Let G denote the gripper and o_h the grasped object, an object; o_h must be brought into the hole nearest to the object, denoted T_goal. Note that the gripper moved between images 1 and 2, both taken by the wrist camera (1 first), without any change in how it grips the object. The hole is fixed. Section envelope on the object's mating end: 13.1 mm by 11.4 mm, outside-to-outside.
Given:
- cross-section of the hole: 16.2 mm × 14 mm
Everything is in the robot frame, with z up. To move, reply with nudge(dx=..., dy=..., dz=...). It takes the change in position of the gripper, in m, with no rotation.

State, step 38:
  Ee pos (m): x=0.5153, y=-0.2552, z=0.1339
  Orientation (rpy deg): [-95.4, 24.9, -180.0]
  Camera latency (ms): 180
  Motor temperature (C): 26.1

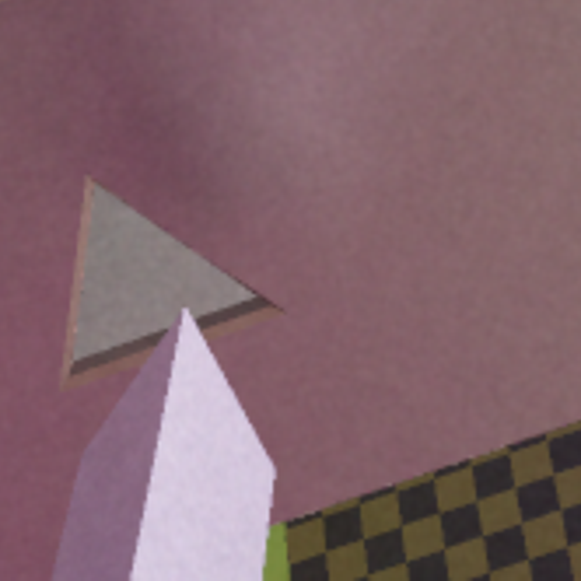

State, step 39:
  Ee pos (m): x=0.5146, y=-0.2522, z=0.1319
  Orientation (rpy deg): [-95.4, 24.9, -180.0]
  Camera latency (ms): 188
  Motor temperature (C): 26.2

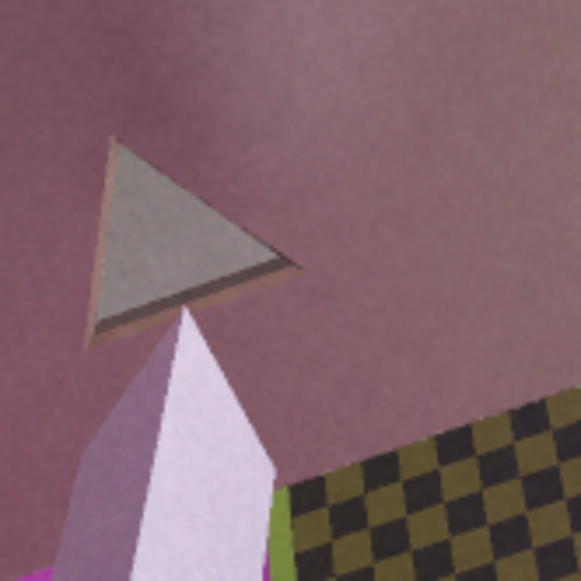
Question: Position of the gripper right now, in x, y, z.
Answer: x=0.5146, y=-0.2522, z=0.1319

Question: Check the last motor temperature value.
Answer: 26.2 C

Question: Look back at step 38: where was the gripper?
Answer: x=0.5153, y=-0.2552, z=0.1339
